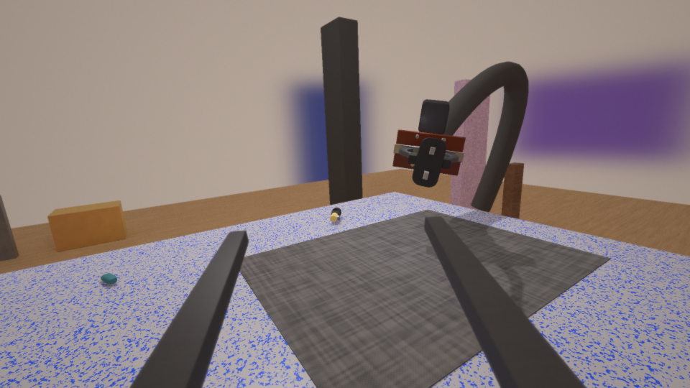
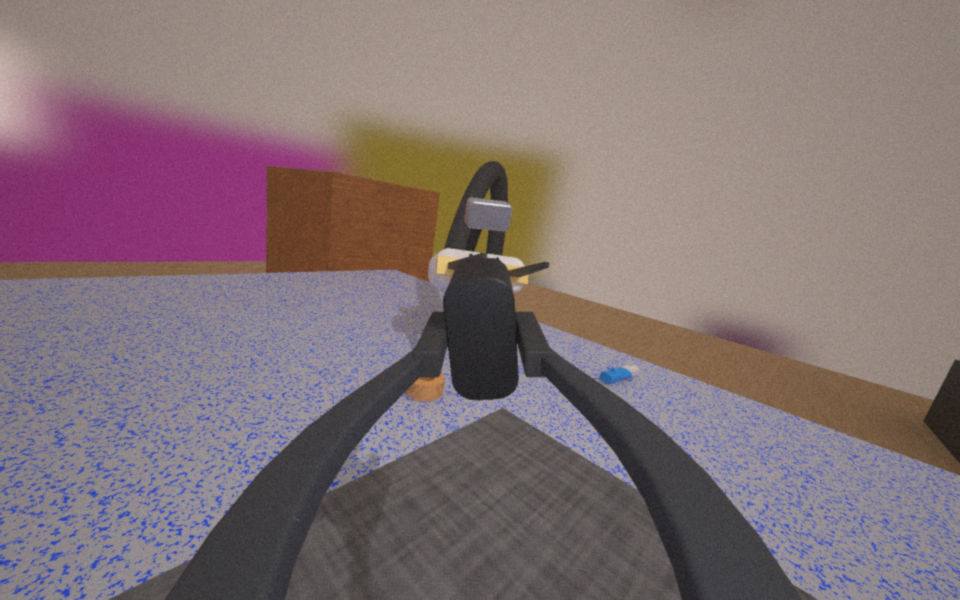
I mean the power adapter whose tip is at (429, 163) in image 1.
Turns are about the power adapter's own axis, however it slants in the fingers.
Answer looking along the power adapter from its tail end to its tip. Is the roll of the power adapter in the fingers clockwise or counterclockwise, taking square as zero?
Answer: counterclockwise

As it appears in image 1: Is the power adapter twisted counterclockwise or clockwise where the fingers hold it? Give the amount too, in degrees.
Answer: clockwise, 4.3°

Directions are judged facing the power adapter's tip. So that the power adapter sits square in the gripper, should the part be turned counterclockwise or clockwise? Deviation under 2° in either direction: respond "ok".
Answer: counterclockwise

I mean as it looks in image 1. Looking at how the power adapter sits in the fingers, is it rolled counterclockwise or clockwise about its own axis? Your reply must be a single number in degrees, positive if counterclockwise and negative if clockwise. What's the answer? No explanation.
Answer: -4.3

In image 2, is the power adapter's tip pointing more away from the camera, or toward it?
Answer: away
